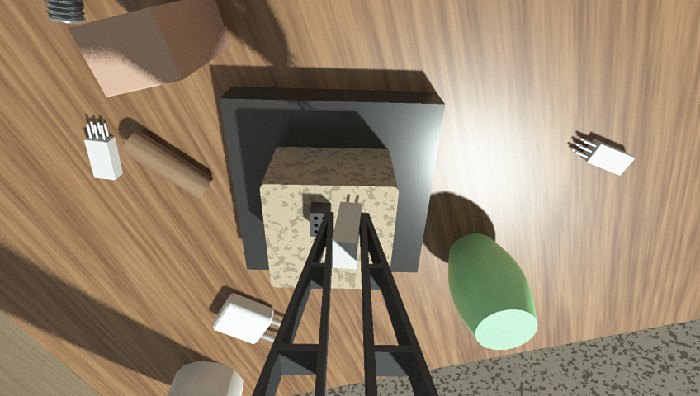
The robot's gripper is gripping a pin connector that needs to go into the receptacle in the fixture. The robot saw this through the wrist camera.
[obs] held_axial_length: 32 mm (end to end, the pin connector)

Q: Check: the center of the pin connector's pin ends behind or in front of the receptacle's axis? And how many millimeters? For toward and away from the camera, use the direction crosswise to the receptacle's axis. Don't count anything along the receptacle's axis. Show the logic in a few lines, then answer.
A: Tip at (352, 203), receptacle at (320, 225)
Gap along the axis ≈ 2.5 mm
Pushed straight in, it lands at (352, 199)
Its miss has a component of 27.1 px toward the viewer
Scale that way ≈ 2.02 px/mm
Offset = 27.1 / 2.02 = 13.4 mm
So: 13.4 mm in front
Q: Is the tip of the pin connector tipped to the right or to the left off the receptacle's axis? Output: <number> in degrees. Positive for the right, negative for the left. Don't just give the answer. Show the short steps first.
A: Tip at (352, 203)
30 mm back along its center line: (344, 252)
If it were straight, that would be at (353, 253)
The difference has a component of 9.0 px to the left
At about 3.07 px/mm, that's 9.0 / 3.07 = 2.9 mm
Its rear end leans asin(2.9 / 30) = 6° that way, so its tip points to the right
So: +6
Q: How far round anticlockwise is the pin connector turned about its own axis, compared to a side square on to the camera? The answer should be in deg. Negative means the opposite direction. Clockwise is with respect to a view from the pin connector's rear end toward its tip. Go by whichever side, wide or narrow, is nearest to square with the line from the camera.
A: +6
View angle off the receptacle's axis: 36 degrees
